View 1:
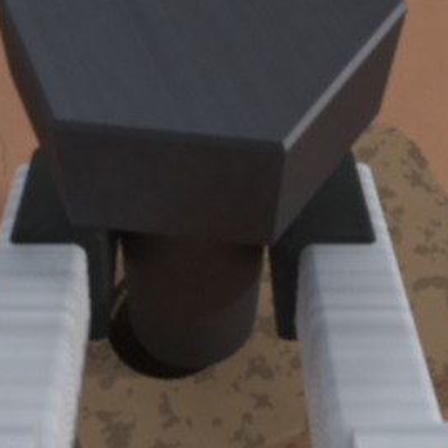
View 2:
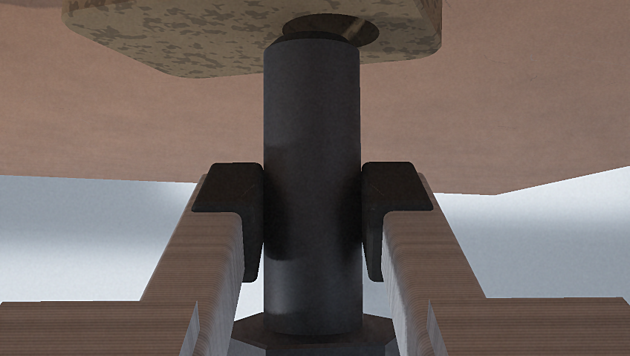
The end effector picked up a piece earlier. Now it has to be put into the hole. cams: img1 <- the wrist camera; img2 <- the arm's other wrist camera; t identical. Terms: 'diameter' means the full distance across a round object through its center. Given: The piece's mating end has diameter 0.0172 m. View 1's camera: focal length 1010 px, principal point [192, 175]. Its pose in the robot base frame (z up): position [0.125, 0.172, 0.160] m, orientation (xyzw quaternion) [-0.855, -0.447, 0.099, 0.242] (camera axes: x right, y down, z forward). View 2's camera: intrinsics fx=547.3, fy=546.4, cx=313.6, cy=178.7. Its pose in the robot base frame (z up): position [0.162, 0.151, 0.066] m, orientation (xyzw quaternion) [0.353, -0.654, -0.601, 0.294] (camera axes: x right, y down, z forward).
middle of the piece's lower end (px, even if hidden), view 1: [192, 313]
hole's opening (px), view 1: [167, 318]
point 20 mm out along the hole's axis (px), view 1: [172, 255]
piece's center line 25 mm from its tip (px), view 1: [192, 224]
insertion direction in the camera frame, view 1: [-0.05, 0.50, 0.86]
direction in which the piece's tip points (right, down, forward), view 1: [0.00, 0.53, 0.85]
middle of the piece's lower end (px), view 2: [311, 43]
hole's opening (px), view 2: [330, 33]
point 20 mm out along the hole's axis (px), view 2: [326, 142]
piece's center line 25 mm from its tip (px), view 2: [312, 182]
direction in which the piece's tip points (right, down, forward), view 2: [-0.01, -1.00, 0.08]
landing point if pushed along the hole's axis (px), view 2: [311, 32]
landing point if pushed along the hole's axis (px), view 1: [192, 319]

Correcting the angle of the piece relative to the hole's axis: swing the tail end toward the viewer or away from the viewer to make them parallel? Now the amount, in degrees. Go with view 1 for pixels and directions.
1° toward

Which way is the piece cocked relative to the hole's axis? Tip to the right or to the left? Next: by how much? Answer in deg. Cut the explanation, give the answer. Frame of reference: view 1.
3° right

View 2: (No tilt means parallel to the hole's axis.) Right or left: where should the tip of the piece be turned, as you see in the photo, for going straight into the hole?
right

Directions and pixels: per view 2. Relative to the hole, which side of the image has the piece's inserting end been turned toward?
Left
